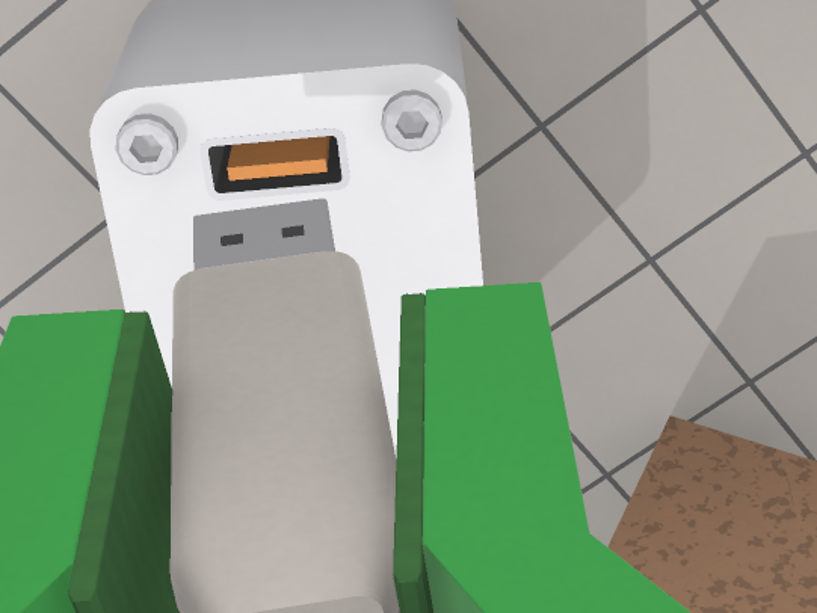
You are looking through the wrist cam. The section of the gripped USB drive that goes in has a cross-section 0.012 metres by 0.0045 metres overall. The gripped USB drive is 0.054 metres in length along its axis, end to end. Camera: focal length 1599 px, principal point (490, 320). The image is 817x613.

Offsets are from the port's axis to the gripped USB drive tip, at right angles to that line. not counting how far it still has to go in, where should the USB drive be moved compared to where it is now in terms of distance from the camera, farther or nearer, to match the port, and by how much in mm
nearer, 1 mm
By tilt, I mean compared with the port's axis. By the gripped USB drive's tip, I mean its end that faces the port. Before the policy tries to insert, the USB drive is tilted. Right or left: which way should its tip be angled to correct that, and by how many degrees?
Right, 6 degrees
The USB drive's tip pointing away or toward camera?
toward
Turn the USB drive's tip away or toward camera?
away
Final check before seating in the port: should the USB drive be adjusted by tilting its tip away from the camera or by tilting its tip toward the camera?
It should be adjusted by tilting its tip 2° away from the camera.
